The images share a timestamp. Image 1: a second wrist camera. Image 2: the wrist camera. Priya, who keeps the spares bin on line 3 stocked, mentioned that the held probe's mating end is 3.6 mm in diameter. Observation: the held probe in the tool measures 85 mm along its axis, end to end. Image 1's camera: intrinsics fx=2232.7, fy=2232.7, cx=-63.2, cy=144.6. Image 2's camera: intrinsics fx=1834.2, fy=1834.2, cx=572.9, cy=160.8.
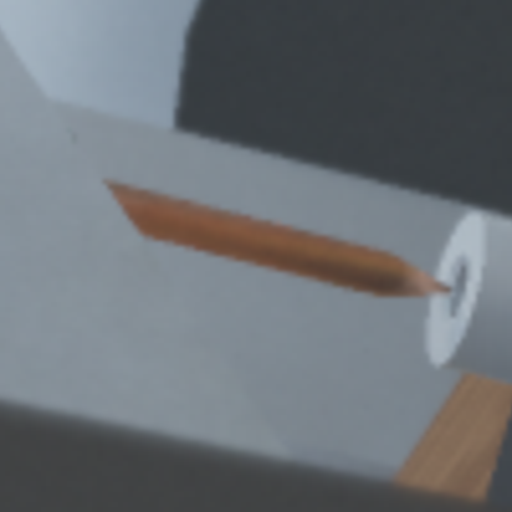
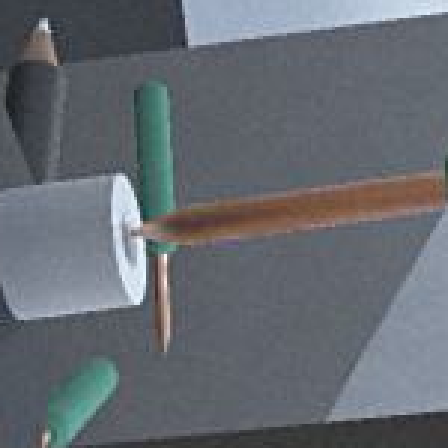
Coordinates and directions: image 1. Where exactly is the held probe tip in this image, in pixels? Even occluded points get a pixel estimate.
(451, 291)

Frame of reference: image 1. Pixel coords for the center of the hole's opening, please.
(455, 288)

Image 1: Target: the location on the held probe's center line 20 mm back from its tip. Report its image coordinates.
(203, 228)

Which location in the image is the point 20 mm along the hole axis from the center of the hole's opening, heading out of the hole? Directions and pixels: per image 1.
(207, 224)

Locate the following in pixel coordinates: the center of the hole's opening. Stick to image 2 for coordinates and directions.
(129, 239)

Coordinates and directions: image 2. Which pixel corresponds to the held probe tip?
(130, 233)

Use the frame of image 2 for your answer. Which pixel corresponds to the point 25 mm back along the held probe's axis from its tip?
(395, 196)

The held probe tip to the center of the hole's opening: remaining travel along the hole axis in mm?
0 mm

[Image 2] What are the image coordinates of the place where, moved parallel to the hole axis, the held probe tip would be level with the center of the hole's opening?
(128, 233)

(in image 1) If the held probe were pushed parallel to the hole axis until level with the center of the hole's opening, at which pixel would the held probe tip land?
(452, 292)

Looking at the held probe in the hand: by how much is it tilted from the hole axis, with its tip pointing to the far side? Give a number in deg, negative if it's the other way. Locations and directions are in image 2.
0

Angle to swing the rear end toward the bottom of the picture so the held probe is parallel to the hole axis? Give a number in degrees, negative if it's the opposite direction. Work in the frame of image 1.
0
